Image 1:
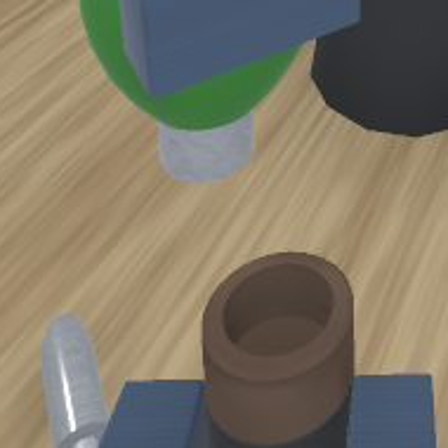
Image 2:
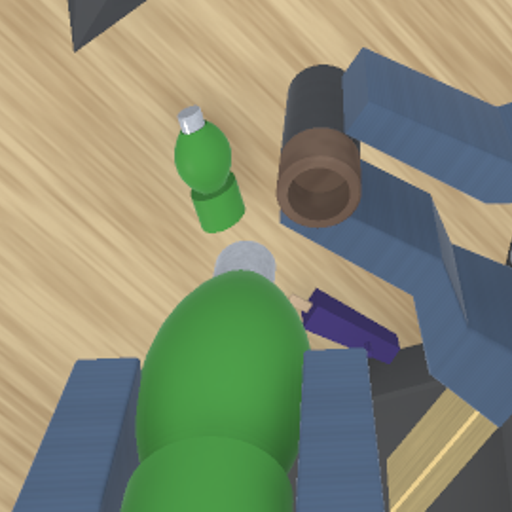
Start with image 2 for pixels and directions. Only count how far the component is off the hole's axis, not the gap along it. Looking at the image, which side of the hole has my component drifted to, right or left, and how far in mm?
Left, 9.0 mm

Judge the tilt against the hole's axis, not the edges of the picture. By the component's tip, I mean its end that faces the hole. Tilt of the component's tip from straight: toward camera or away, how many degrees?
Away, 2°

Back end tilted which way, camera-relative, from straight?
Toward the camera.

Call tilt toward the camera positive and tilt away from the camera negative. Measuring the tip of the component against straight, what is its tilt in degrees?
-2°

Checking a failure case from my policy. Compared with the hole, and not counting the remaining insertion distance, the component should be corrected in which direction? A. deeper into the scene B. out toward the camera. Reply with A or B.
B
